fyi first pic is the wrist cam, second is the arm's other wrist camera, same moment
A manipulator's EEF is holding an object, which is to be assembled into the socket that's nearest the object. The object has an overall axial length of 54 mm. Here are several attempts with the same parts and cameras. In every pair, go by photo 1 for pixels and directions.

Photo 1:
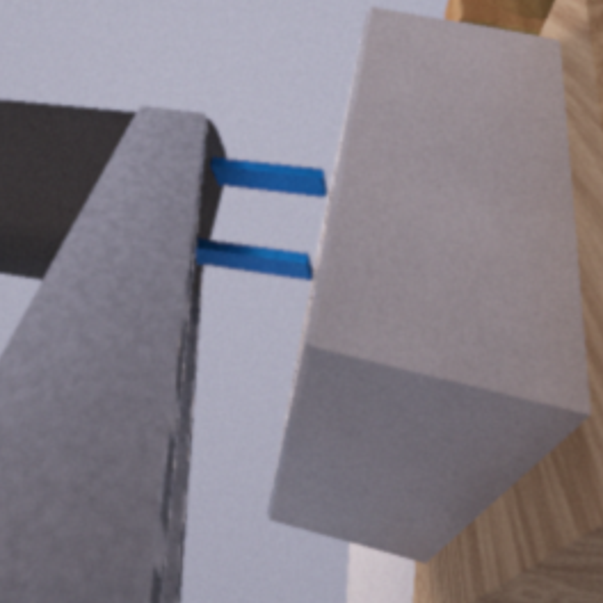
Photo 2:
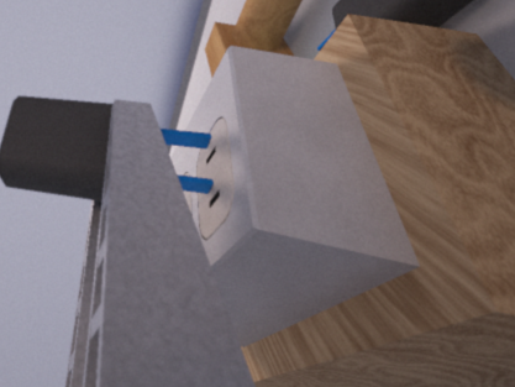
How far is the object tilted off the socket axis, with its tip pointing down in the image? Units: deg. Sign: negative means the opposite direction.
-5
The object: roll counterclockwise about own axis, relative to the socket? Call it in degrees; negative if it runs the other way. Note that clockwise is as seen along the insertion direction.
-9

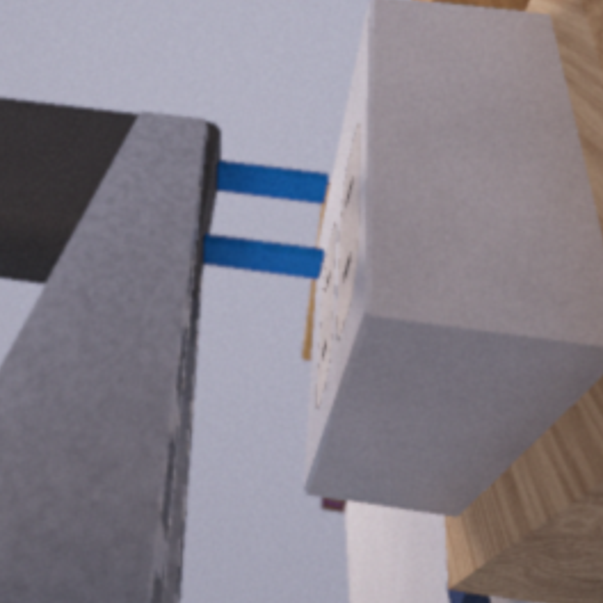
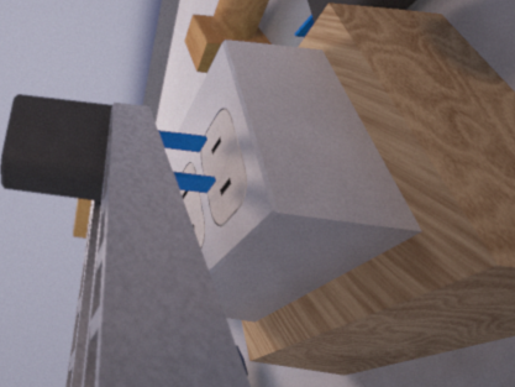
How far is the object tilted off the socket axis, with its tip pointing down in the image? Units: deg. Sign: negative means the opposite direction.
0
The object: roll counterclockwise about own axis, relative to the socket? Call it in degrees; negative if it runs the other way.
0

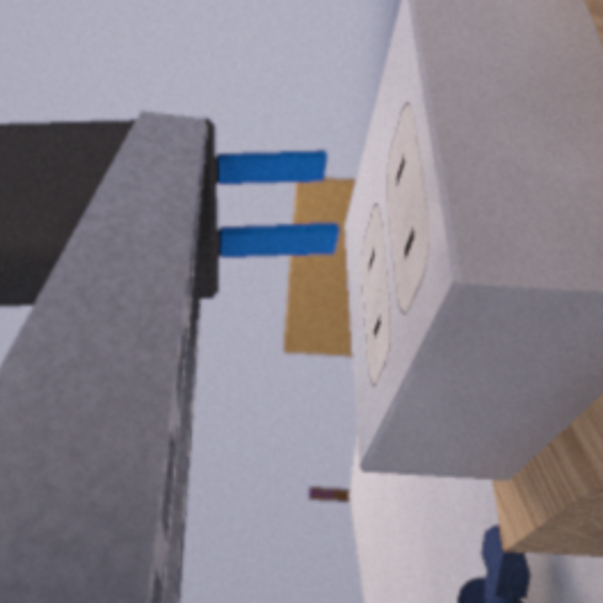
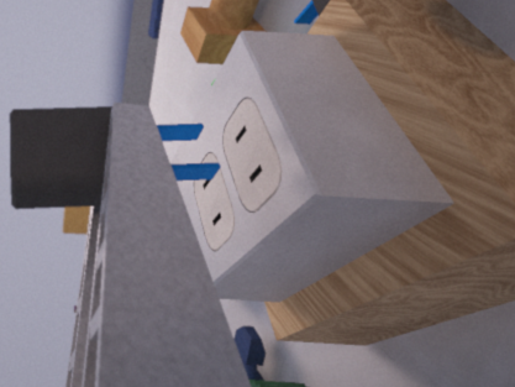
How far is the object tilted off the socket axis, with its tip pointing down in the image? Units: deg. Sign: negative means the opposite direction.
-5
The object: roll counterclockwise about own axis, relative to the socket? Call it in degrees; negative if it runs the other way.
0

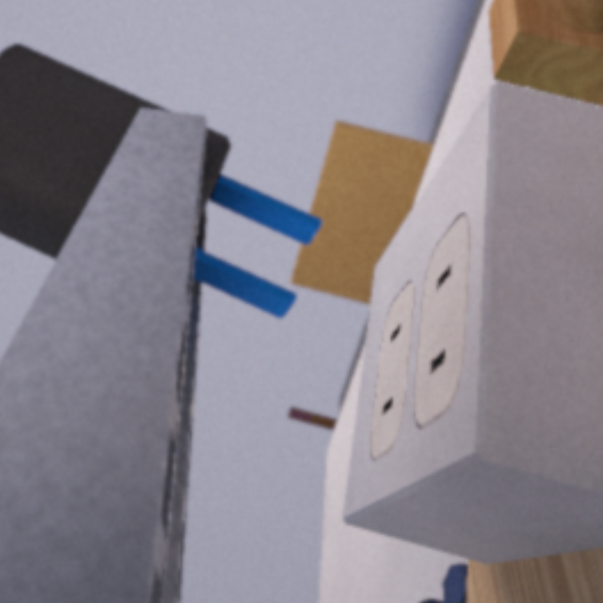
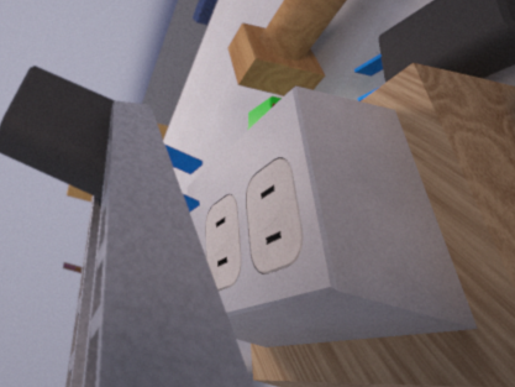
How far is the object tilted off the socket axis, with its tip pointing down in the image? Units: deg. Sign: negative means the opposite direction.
10
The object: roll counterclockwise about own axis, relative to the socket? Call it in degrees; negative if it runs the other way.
5

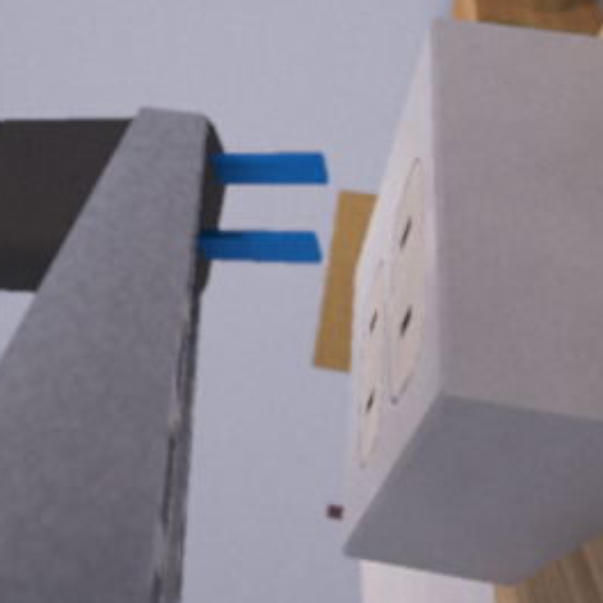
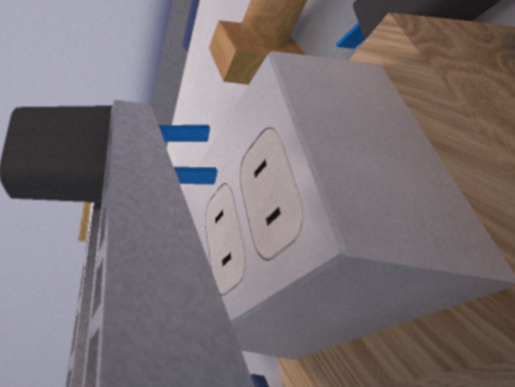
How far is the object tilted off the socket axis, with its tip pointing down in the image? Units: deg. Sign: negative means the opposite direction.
-7
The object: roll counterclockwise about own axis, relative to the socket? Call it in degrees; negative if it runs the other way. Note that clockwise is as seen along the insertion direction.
-3
